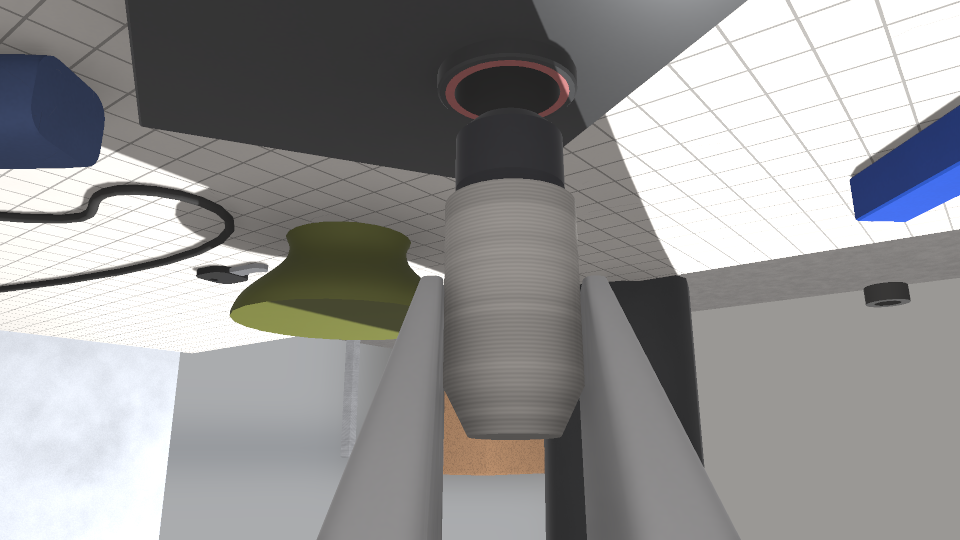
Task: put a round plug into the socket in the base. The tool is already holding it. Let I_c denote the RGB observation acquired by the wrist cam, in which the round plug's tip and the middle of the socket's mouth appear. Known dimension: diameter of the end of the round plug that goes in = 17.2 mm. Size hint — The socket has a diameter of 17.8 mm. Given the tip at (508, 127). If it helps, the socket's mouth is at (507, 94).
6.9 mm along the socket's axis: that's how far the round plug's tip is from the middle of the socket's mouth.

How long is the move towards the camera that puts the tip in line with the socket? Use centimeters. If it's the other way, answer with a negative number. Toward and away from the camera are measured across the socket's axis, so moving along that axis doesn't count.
-0.17
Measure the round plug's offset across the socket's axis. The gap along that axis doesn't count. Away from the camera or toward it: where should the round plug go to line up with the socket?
Away from it
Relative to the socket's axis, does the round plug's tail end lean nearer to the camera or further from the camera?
nearer
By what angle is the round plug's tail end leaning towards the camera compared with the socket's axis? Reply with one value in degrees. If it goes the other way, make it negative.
3
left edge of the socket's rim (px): (454, 95)
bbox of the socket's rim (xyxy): [454, 65, 559, 119]
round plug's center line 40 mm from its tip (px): (513, 371)
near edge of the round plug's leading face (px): (508, 107)
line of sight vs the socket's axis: 60°
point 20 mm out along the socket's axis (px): (508, 206)
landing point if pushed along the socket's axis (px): (508, 89)
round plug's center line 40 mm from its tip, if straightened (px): (511, 373)
